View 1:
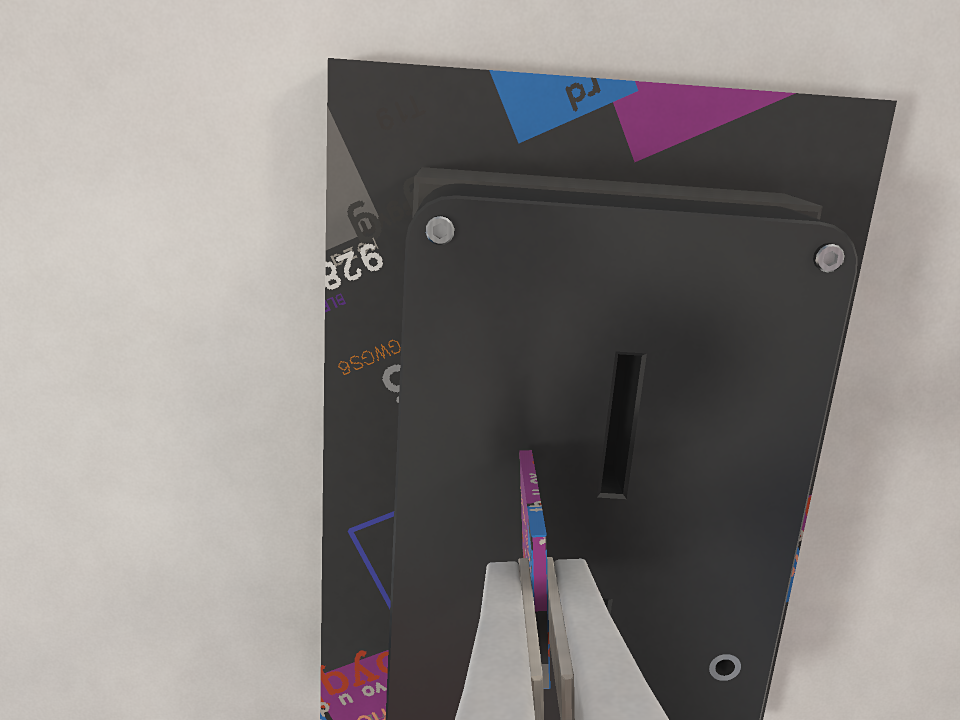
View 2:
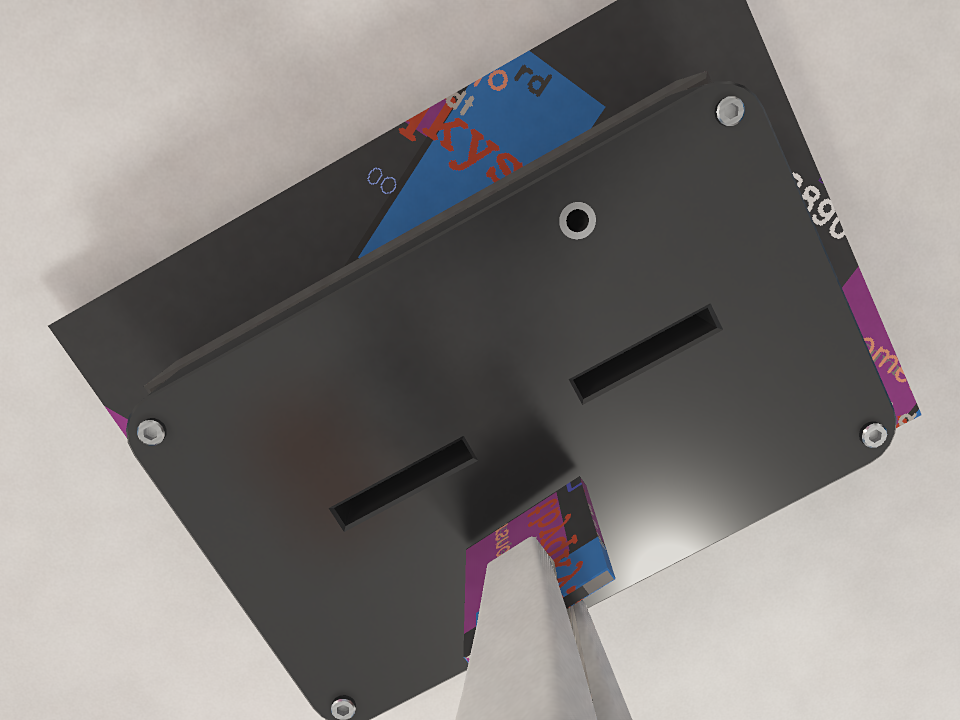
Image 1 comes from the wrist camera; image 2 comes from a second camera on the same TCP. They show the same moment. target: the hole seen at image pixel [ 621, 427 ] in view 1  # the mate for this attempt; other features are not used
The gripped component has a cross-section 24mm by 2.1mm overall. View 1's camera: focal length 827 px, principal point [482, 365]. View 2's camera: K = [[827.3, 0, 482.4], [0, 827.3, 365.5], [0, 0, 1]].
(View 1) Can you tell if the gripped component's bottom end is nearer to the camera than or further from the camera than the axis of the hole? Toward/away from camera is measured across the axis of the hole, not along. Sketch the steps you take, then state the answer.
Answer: View 1: leading end at [527, 513], hole at [621, 427]
View 2: leading end at [525, 516], hole at [403, 484]
Let g be the gap along the axis, d the offset away from view 1's camera, and s the offset to the right in view 1
s ≈ -19.3 mm
In view 1 it looks 7.8 mm out along the axis: 0.41 g + 0.9 d + 0.15 s = 7.8
In view 2 it looks 3.5 mm out along the axis: 0.38 g - 0.75 d - 0.54 s = 3.5
Solving: g = 2.8 mm, d = 10.6 mm
Final answer: further

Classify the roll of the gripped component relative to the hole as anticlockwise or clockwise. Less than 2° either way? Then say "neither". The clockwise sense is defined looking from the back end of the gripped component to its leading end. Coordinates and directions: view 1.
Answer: anticlockwise

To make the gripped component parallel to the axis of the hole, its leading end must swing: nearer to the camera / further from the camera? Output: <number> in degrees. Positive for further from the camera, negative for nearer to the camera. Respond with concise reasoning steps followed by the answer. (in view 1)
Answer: Leading end at [527, 513]
30 mm back along its center line: [540, 607]
If it were straight, that would be at [538, 616]
The difference has a component of 8.5 px nearer to the camera
At about 6.14 px/mm, that's 8.5 / 6.14 = 1.4 mm
Its back end leans asin(1.4 / 30) = 3° that way, so its leading end points further from the camera
Final answer: -3

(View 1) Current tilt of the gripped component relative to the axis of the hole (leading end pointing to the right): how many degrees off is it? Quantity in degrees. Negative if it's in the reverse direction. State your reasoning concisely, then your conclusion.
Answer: Leading end at [527, 513]
30 mm back along its center line: [540, 607]
If it were straight, that would be at [538, 616]
The difference has a component of 3.8 px to the right
At about 7.11 px/mm, that's 3.8 / 7.11 = 0.5 mm
Its back end leans asin(0.5 / 30) = 1° that way, so its leading end points to the left
Final answer: -1
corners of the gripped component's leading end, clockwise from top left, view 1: [519, 449], [531, 448], [535, 574], [523, 575]
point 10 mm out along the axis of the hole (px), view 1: [631, 451]
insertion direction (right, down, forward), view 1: [0.00, -0.31, 0.95]
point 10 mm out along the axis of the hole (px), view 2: [400, 507]
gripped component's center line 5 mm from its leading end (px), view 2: [527, 529]
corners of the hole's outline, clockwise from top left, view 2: [333, 509], [462, 440], [473, 459], [345, 527]
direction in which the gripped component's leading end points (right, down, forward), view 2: [-0.01, -0.27, 0.96]
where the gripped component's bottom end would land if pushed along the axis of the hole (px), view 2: [523, 510]
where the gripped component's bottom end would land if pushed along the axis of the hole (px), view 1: [526, 505]
